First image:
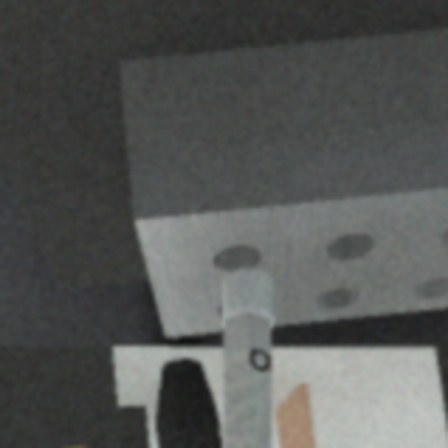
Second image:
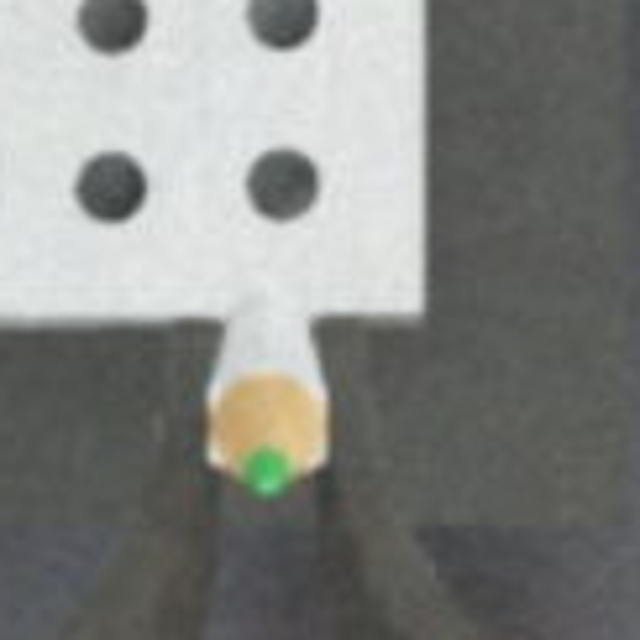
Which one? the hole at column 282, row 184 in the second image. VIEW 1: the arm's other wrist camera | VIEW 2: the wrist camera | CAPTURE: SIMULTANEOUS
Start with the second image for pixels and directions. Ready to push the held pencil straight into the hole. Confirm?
No. Swing the held pencil's rear end 6° left and 9° up in the image, pivoting on its leading end. Shift the held pencil 21 mm up in the image. Then guide it straight in.
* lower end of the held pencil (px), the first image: (247, 280)
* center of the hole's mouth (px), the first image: (237, 258)
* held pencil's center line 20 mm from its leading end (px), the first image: (247, 374)
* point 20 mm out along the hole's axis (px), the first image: (247, 344)
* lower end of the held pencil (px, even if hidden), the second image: (267, 319)
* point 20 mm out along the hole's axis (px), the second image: (267, 161)
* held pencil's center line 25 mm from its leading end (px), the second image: (267, 341)
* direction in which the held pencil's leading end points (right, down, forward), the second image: [0.00, -0.10, 1.00]
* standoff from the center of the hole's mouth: 16 mm
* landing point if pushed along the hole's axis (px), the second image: (279, 325)
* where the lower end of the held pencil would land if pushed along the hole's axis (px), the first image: (239, 204)
